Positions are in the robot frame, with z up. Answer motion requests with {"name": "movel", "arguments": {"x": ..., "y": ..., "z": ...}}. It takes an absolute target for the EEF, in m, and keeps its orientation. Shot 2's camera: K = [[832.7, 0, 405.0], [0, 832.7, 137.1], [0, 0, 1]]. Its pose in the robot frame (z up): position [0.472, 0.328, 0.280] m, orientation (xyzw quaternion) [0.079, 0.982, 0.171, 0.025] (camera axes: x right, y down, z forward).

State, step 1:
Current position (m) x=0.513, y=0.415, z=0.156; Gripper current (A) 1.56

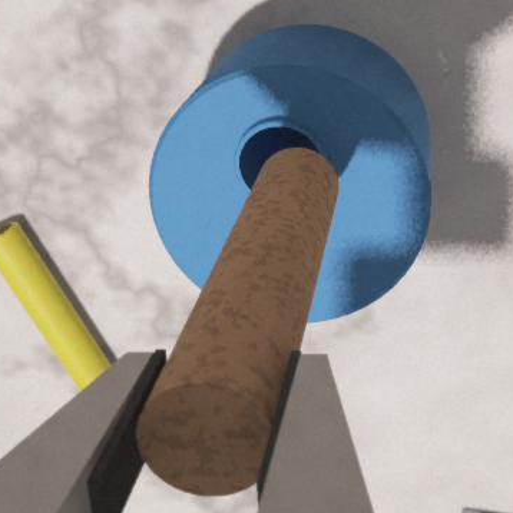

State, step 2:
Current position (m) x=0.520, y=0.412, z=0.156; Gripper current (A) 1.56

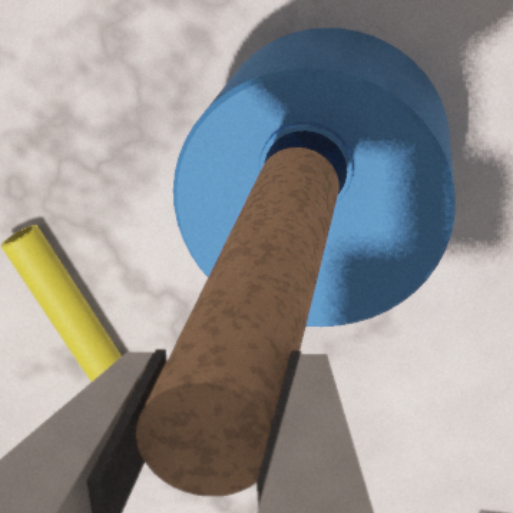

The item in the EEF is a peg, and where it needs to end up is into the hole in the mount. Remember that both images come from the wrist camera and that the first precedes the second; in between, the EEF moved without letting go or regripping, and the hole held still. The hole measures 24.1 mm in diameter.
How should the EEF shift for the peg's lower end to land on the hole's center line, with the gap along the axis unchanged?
{"name": "movel", "arguments": {"x": 0.520, "y": 0.413, "z": 0.156}}
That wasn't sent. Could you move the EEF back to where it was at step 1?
{"name": "movel", "arguments": {"x": 0.513, "y": 0.415, "z": 0.156}}
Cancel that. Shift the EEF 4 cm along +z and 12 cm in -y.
{"name": "movel", "arguments": {"x": 0.520, "y": 0.292, "z": 0.196}}
